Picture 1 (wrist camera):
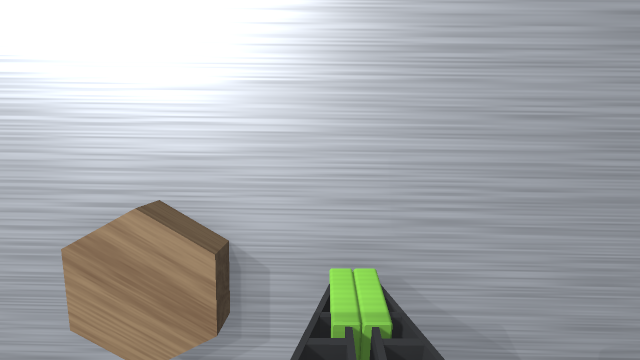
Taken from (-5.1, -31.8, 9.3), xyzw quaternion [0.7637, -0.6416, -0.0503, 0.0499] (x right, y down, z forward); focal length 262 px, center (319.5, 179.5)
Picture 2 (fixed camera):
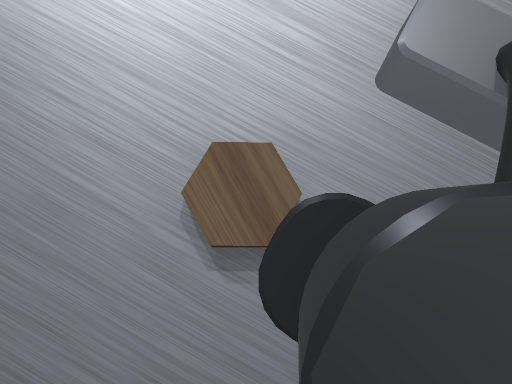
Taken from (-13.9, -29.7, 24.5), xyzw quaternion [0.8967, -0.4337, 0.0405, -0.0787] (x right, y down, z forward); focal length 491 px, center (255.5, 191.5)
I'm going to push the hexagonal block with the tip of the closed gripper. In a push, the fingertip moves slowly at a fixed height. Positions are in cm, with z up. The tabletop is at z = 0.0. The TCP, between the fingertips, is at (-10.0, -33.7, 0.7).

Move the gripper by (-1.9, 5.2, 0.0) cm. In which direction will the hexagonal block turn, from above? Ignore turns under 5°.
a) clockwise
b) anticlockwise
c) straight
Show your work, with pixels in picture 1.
The push goes from (351, 290) to (199, 315).
In picture 1, it goes mostly left.
The center of mass is at (152, 283).
The push's line passes below the center of mass.
Pushing left, below the center of mass, turns it clockwise.
Answer: a

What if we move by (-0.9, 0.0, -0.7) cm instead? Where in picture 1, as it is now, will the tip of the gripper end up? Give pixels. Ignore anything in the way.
(345, 301)
